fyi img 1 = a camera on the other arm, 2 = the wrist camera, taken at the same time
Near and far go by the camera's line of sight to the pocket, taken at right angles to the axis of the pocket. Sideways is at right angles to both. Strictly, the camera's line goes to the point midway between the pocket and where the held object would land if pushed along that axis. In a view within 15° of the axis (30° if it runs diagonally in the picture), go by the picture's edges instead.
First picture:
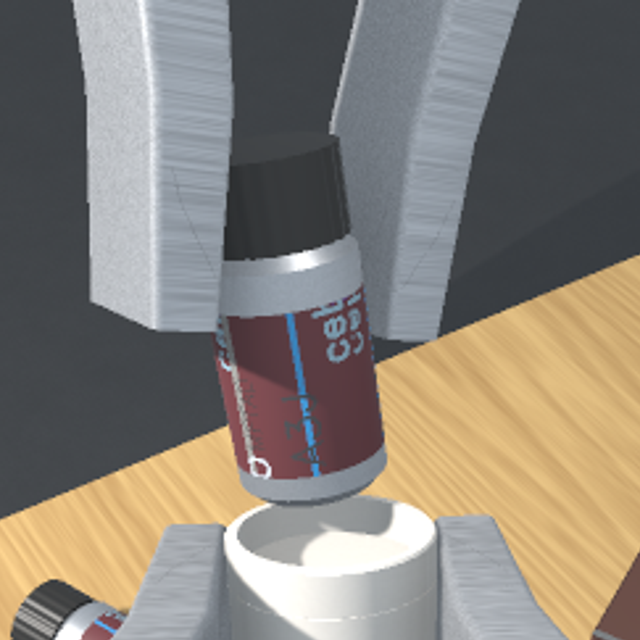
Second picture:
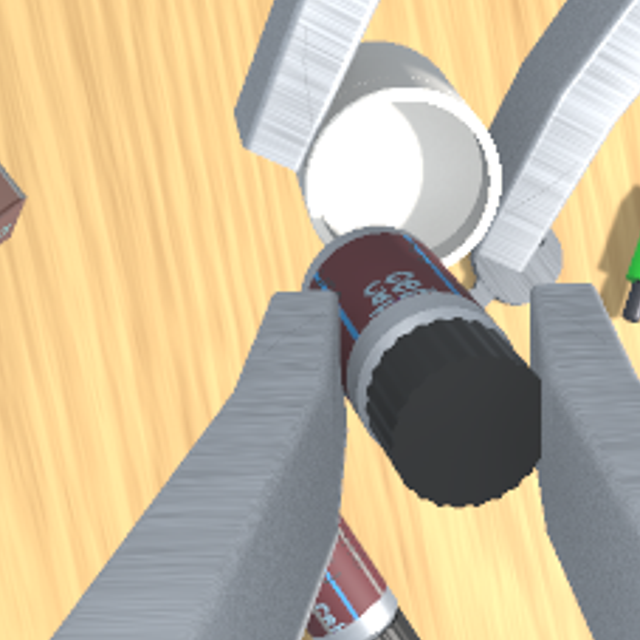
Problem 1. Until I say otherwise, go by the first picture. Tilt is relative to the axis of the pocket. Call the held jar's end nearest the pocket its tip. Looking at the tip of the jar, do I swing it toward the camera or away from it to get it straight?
Toward
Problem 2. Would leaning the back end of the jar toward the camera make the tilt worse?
Yes
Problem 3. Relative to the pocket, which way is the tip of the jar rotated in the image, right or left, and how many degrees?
Right, 7 degrees
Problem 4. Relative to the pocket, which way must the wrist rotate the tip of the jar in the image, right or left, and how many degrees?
Left, 7 degrees
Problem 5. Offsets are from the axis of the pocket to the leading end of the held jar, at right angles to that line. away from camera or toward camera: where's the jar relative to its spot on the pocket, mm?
away from camera, 17 mm
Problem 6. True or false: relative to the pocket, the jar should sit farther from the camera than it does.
False
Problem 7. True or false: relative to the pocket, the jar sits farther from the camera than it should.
True
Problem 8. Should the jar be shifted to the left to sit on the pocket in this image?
No
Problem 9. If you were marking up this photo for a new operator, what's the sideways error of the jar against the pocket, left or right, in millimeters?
Left, 2 mm
